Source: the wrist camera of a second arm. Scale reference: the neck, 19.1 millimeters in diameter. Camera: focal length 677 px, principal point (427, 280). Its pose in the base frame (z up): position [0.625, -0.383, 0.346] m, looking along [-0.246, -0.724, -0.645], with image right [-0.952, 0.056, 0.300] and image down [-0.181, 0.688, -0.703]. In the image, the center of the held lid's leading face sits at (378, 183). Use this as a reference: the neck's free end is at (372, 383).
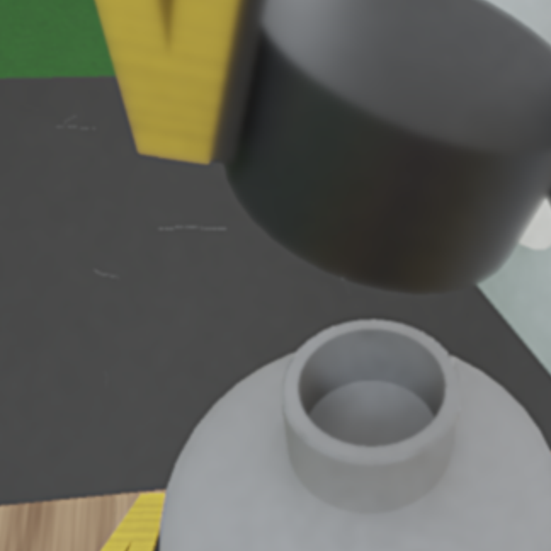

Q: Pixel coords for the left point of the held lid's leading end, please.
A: (225, 142)
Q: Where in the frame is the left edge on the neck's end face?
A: (281, 381)
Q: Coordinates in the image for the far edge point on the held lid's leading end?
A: (381, 105)
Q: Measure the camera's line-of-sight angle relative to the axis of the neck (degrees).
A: 37.9
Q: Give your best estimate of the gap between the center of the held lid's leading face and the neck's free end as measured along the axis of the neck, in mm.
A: 26
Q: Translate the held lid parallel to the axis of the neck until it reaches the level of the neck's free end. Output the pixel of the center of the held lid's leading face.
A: (372, 381)
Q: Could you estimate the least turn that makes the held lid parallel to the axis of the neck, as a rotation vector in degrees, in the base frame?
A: [2, 16, 0]
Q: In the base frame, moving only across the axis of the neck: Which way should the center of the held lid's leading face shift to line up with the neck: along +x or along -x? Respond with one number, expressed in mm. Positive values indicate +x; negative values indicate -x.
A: 0
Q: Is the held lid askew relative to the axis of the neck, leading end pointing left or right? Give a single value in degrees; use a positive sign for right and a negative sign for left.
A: -15.8
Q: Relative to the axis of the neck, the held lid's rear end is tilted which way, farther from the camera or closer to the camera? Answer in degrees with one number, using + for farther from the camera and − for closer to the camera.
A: -1.5
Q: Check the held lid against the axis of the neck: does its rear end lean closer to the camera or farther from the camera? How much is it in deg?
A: 1.5° closer
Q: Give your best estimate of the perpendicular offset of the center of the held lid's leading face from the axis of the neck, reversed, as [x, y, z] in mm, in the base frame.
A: [0.0, 0.2, 0.0]
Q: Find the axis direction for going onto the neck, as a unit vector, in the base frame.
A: [-0.23, 0.00, -0.97]
